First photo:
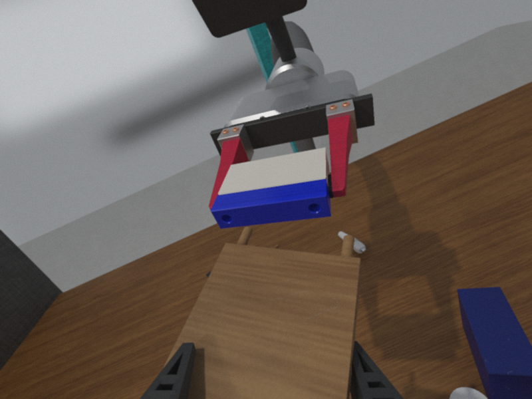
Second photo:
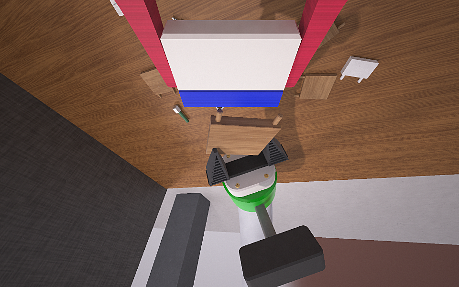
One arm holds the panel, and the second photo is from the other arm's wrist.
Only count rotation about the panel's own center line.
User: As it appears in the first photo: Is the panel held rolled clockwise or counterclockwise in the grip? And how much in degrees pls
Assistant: counterclockwise, 15 deg
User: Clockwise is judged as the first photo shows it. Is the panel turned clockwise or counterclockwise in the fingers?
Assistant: counterclockwise
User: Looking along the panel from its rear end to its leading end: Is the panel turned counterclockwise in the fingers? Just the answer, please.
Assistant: yes
